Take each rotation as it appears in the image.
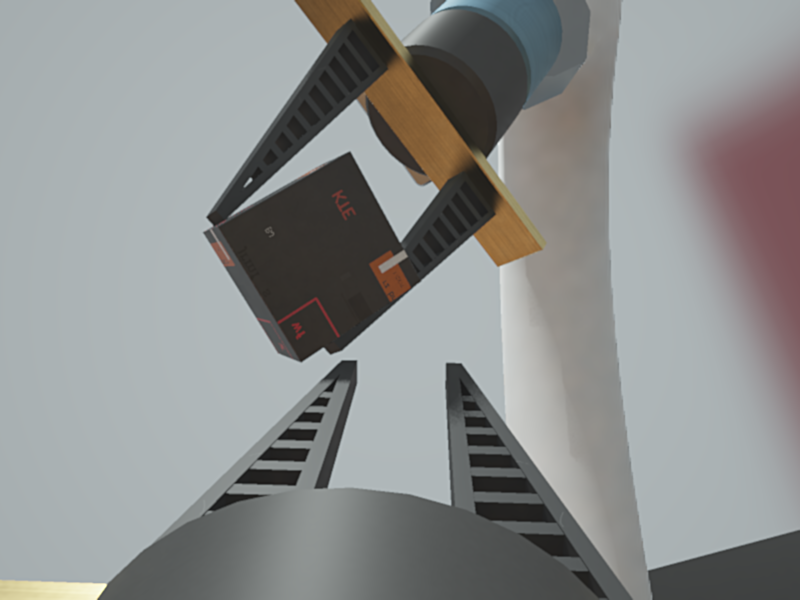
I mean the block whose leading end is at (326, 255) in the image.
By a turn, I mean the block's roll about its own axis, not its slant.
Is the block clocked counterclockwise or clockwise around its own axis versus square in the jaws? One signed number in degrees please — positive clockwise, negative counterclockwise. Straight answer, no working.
10.9
